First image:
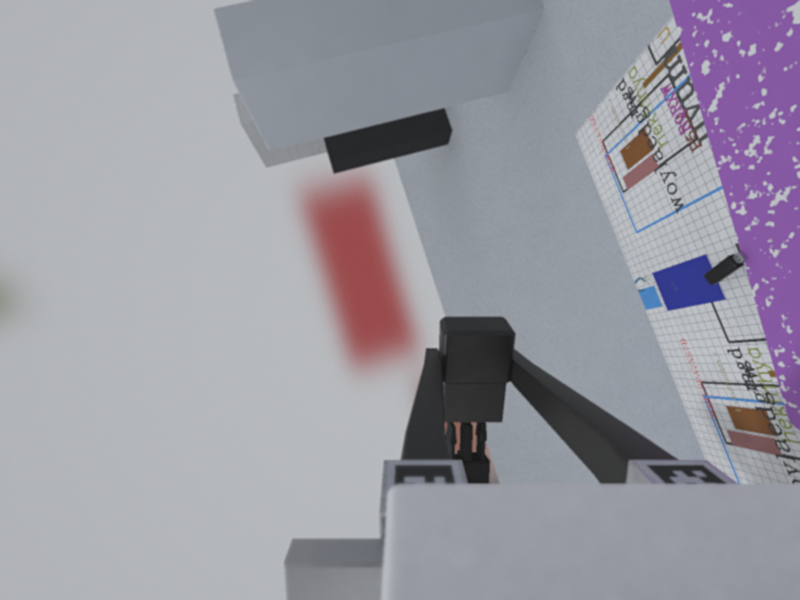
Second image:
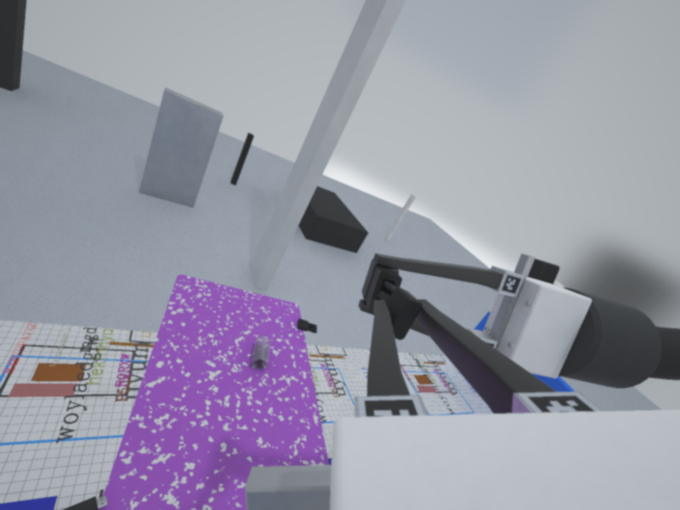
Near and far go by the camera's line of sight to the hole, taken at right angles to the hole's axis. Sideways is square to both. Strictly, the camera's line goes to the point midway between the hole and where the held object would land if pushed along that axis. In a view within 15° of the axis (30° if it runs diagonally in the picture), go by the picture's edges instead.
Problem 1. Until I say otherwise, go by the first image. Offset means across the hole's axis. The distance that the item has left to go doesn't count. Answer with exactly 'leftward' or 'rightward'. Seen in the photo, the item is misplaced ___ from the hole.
leftward
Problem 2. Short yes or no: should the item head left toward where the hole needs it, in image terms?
No
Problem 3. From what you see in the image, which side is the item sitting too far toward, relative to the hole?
The left
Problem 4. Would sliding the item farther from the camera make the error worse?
Yes
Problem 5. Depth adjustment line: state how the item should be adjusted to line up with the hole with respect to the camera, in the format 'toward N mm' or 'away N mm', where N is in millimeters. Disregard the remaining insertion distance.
toward 1.9 mm
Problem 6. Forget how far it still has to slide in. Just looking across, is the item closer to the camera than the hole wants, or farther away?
farther away
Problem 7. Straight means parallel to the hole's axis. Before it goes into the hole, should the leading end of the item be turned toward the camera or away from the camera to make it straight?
toward
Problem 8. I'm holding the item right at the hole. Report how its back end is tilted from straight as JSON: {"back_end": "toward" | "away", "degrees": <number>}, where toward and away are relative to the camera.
{"back_end": "toward", "degrees": 10.0}
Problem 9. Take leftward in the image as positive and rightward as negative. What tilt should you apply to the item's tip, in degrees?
-2.0°
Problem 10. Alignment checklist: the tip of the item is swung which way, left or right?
left
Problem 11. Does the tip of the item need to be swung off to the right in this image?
Yes.
